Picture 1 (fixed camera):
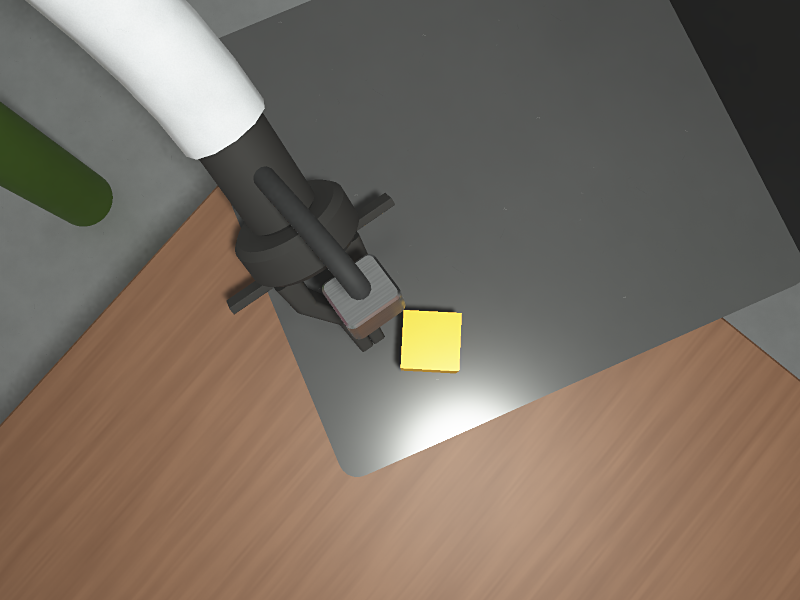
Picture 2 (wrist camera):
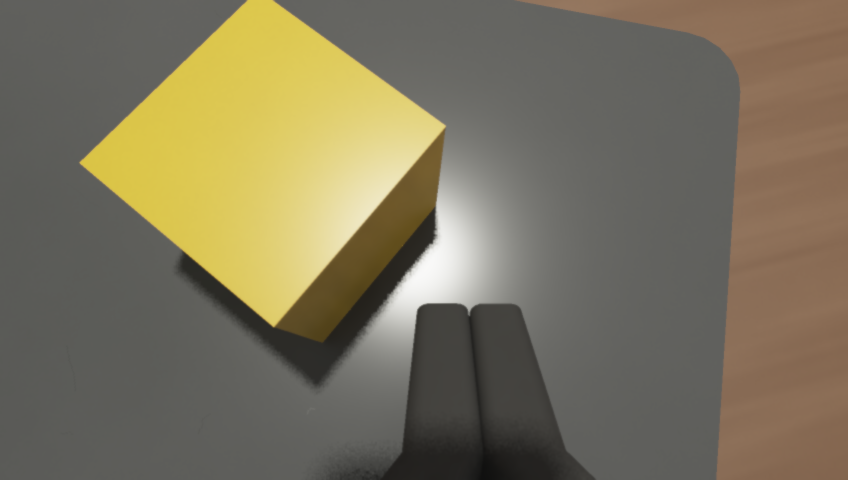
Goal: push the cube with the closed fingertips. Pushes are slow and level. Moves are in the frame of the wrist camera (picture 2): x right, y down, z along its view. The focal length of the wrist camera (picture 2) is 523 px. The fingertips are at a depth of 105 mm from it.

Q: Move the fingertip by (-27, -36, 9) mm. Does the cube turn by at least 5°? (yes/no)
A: yes
